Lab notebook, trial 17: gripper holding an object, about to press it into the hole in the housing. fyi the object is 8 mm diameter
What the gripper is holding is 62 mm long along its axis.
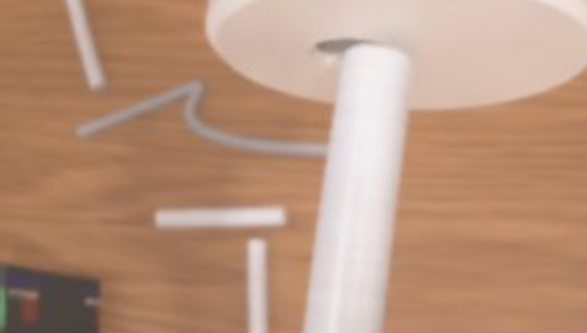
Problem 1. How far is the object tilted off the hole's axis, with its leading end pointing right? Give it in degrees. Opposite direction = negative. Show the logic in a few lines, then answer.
Leading end at (379, 53)
20 mm back along its center line: (354, 231)
If it were straight, that would be at (375, 232)
The difference has a component of 21.0 px left
At about 9.47 px/mm, that's 21.0 / 9.47 = 2.2 mm
Its tail end leans asin(2.2 / 20) = 6° that way, so its leading end points right
=> 6

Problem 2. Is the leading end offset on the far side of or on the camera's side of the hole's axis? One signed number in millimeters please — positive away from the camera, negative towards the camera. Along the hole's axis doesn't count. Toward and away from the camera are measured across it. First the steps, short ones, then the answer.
Leading end at (379, 53), hole at (352, 54)
Gap along the axis ≈ 0.5 mm
Pushed straight in, it lands at (380, 49)
Its miss has a component of 6.2 px towards the camera
Scale that way ≈ 2.96 px/mm
Offset = 6.2 / 2.96 = 2.1 mm
=> -2.1

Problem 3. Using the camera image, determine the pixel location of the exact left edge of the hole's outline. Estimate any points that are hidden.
(315, 52)

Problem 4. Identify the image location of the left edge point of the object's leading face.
(350, 49)

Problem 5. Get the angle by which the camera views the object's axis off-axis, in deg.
71 degrees

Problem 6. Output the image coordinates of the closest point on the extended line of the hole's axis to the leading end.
(352, 58)
